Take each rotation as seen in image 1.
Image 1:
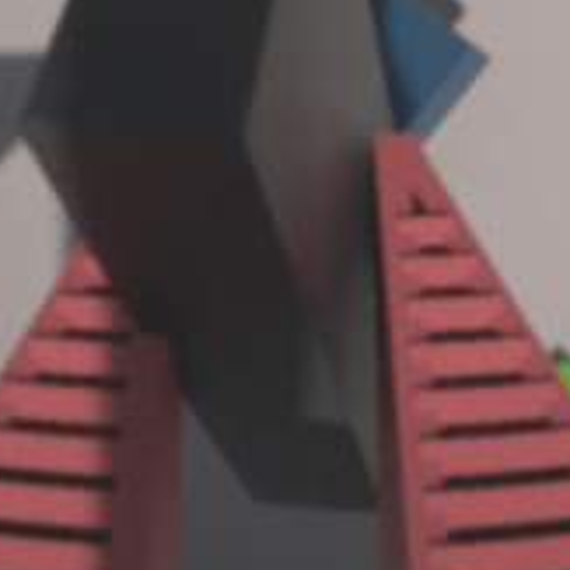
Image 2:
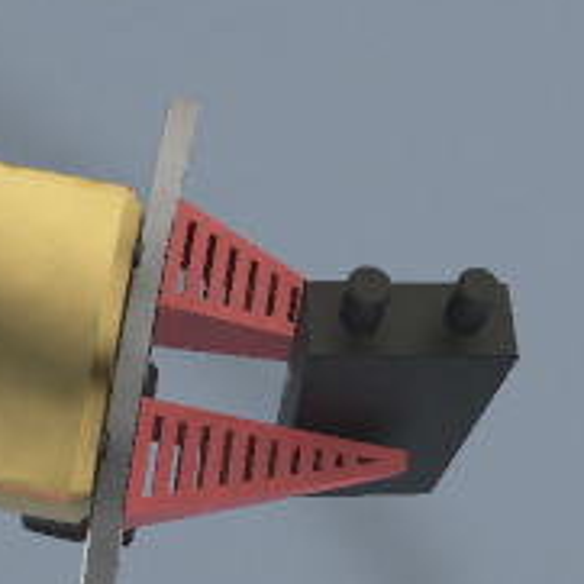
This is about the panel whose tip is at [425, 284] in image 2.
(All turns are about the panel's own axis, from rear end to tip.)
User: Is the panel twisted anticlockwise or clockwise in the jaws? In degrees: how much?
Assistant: 9 degrees clockwise
